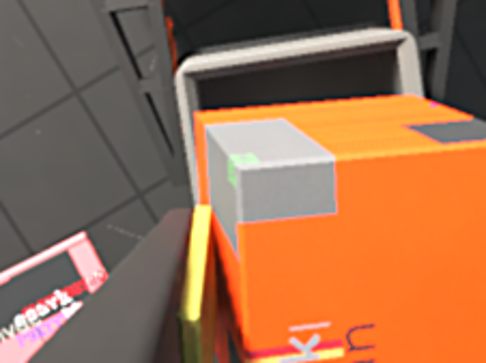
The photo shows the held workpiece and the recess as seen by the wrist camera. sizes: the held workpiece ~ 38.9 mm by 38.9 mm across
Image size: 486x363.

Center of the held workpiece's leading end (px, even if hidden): [309, 211]
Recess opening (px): [311, 166]
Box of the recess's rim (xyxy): [193, 48, 427, 282]
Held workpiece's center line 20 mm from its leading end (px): [343, 247]
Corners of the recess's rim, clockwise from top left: [193, 80], [399, 48], [427, 250], [225, 282]
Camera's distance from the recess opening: 17.2 cm
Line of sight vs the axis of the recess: 12 degrees
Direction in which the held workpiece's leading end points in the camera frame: [-0.17, -0.12, 0.98]
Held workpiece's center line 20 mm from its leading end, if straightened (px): [324, 242]
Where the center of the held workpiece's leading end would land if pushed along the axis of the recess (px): [297, 184]
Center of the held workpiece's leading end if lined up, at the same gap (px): [327, 190]
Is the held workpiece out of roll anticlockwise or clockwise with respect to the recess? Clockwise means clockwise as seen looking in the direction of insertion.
Clockwise
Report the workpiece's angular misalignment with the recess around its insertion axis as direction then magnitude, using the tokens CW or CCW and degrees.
CW 5
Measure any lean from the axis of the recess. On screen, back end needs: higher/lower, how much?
Higher, 3°
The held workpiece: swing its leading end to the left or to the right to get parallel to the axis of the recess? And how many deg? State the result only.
Right, 9 degrees
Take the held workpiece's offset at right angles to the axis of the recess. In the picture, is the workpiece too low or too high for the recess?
It's too low in the picture.
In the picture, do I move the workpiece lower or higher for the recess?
Move it higher in the picture.
